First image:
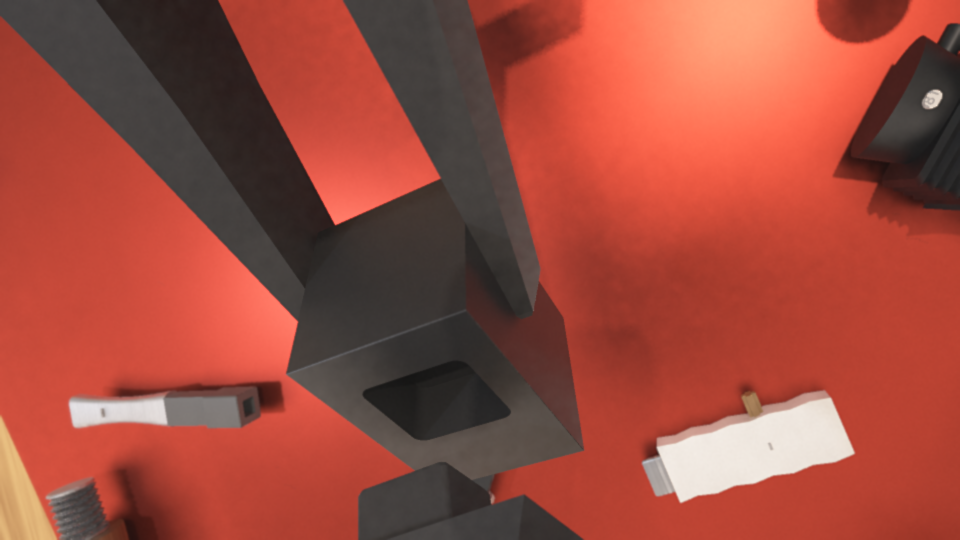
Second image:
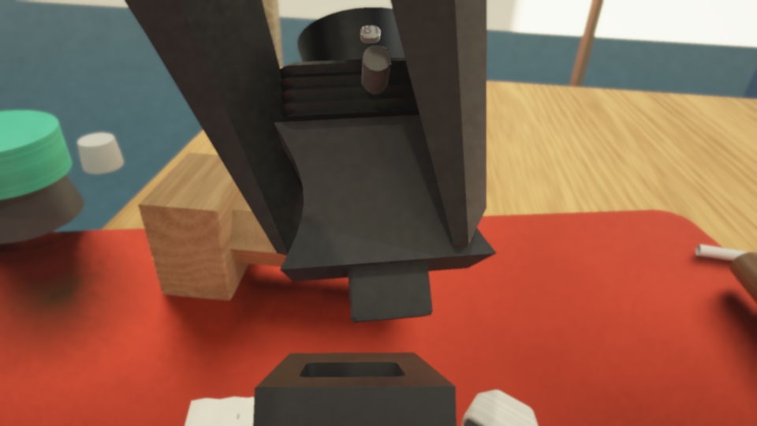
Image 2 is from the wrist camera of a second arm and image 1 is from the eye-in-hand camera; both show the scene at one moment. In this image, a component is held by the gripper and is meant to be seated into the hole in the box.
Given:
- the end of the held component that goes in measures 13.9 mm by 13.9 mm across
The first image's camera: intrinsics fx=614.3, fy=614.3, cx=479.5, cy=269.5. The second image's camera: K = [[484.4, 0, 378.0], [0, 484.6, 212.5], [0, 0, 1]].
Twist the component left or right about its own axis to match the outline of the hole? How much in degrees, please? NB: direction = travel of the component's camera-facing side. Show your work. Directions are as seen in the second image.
Across its tip, its midline runs from [353, 322] to [425, 316]
Matched to the hole, that would run from [353, 322] to [425, 316]
So it's rolled about 0°
Answer: 0°
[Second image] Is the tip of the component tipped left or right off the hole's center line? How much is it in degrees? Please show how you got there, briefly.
Tip at [389, 319]
50 mm back along its center line: [368, 70]
If it were straight, that would be at [389, 61]
The difference has a component of 21.0 px left
At about 4.96 px/mm, that's 21.0 / 4.96 = 4.2 mm
Its back end leans asin(4.2 / 50) = 5° that way, so its tip points right
Answer: right, 5°
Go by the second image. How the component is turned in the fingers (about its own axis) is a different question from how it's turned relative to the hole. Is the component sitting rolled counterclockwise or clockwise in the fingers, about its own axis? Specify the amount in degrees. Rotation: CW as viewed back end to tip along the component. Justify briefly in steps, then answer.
Across its tip, its midline runs from [353, 322] to [425, 316]
Square in the fingers, that would run from [358, 322] to [423, 316]
So it's rolled about 31° counterclockwise
Answer: counterclockwise, 31°
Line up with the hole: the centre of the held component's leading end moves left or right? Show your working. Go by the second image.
Tip at [389, 319], hole at [352, 368]
Gap along the axis ≈ 7.4 mm
Pushed straight in, it lands at [390, 361]
Its miss has a component of 37.5 px right
Scale that way ≈ 5.9 px/mm
Offset = 37.5 / 5.9 = 6.4 mm
Answer: left
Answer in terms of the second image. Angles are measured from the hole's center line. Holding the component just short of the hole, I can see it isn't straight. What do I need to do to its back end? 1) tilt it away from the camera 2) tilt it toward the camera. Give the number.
2
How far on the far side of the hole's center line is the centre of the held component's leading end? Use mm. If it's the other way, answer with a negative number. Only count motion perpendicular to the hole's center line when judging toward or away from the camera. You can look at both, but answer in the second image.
8.9
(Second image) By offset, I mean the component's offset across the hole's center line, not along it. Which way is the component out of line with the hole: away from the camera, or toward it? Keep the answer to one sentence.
It is out of line away from the camera.
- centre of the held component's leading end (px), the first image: [425, 491]
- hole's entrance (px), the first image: [438, 403]
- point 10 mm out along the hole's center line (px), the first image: [437, 473]
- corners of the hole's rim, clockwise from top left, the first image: [356, 392], [461, 357], [515, 415], [419, 442]
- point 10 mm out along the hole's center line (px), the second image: [353, 305]
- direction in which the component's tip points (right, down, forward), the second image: [0.08, 0.97, -0.23]
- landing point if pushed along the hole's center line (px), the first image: [427, 442]
